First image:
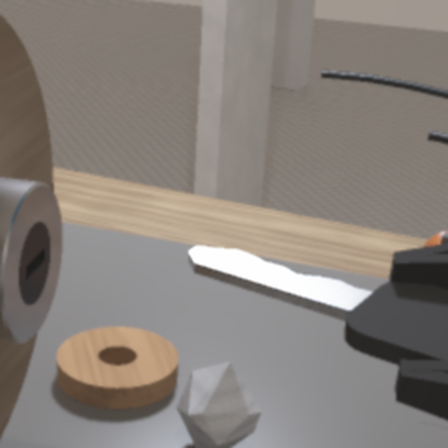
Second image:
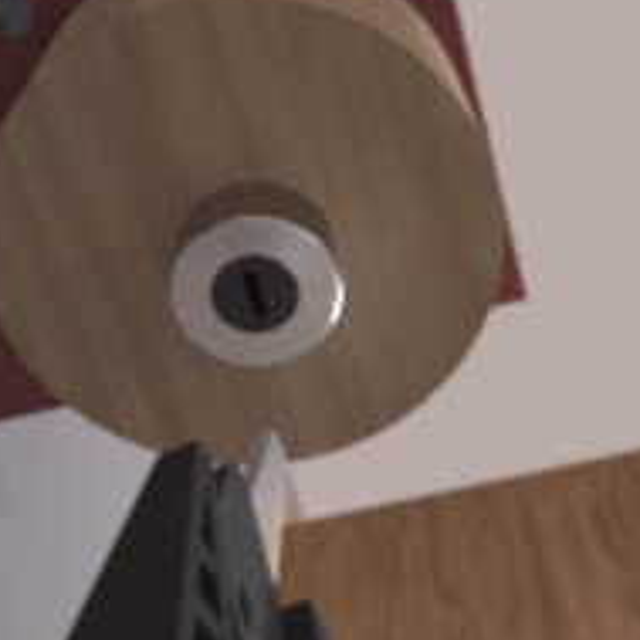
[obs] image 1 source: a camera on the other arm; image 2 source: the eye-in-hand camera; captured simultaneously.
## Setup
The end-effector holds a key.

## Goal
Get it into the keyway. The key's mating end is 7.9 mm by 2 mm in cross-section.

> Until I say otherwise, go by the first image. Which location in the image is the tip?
[192, 254]

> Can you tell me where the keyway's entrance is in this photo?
[35, 263]

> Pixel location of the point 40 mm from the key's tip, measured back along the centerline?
[423, 325]

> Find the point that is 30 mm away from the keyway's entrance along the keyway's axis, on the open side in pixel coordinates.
[214, 289]

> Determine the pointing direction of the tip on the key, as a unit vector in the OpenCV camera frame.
[-0.78, -0.28, 0.55]

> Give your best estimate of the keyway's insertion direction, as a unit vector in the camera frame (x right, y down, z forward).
[-0.95, -0.15, 0.28]

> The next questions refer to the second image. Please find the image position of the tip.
[275, 451]

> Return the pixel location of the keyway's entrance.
[254, 294]

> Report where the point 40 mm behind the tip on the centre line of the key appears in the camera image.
[238, 578]

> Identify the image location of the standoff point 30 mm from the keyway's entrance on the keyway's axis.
[249, 413]

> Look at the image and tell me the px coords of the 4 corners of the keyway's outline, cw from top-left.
[240, 273], [254, 270], [269, 314], [255, 318]

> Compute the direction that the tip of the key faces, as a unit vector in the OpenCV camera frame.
[0.12, 0.01, 0.99]

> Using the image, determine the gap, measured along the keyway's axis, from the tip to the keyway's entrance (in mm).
24 mm

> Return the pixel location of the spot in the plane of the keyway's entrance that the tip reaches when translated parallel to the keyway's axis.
[276, 354]

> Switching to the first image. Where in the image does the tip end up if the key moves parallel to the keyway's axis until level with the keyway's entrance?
[59, 236]

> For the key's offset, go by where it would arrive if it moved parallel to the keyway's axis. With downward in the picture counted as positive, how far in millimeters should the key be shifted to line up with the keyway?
+5 mm

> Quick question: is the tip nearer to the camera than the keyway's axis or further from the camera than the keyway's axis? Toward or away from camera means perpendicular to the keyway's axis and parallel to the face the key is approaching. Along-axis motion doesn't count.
Further

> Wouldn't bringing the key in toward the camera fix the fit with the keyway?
Yes

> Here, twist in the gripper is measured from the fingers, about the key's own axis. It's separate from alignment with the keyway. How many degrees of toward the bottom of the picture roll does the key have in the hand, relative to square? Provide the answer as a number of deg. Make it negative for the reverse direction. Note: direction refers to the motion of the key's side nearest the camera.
-11

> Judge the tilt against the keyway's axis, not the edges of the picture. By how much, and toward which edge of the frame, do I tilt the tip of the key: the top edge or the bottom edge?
8° toward the bottom edge

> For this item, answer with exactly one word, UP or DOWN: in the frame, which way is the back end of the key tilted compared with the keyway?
DOWN

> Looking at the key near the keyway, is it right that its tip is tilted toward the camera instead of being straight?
No

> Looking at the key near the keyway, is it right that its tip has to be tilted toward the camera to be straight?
Yes
